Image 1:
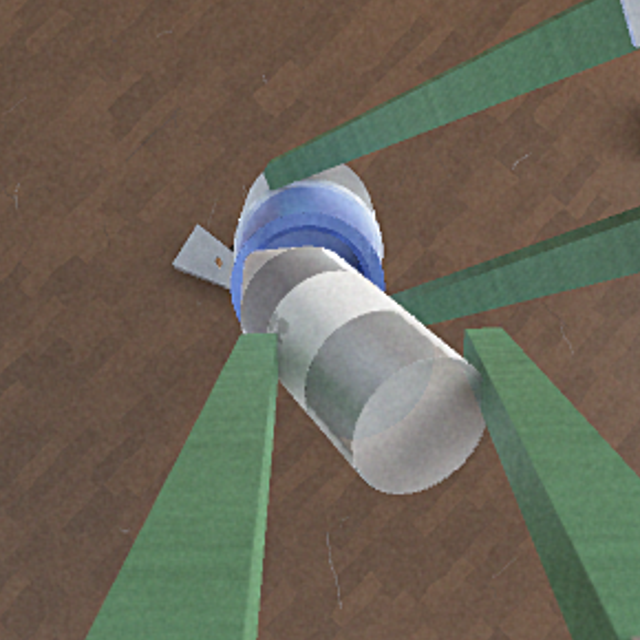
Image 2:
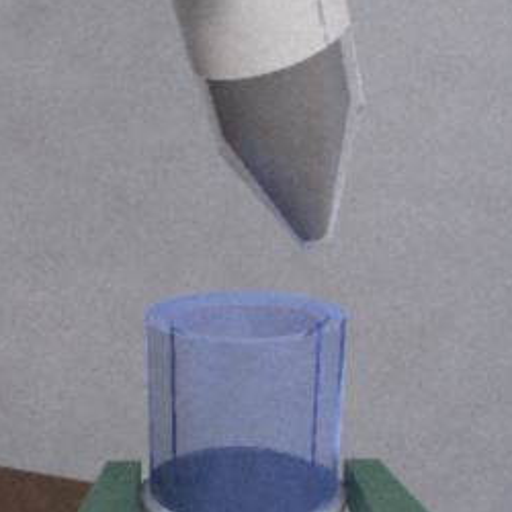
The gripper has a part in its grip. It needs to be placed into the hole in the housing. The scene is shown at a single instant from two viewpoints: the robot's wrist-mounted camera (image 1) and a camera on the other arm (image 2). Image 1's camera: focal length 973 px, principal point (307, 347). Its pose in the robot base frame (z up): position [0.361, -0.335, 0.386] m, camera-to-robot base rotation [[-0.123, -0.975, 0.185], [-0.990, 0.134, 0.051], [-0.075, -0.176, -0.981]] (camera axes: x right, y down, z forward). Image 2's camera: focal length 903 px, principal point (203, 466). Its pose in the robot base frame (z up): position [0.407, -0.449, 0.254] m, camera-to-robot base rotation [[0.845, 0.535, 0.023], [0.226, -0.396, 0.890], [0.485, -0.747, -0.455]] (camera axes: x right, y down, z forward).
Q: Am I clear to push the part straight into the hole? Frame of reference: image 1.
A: Not yet. Tilt the part's rear end 25° left and 6° closer to the camera, pivoting on its tip. Shift the part 0.93 cm right and 0.61 cm farther from the camera. Then guide it straight in.
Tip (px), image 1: (256, 264)
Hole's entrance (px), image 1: (307, 288)
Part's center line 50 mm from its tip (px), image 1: (401, 406)
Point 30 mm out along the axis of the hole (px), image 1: (307, 343)
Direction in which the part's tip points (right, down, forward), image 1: [-0.41, -0.43, 0.80]
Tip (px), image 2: (314, 238)
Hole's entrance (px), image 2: (245, 314)
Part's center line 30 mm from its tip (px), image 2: (262, 20)
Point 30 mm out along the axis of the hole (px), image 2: (249, 79)
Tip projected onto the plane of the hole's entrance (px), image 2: (311, 305)
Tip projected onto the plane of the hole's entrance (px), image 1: (259, 250)

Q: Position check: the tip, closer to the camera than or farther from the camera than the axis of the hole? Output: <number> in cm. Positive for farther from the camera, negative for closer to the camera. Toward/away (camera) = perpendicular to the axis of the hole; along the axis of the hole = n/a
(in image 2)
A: +0.62
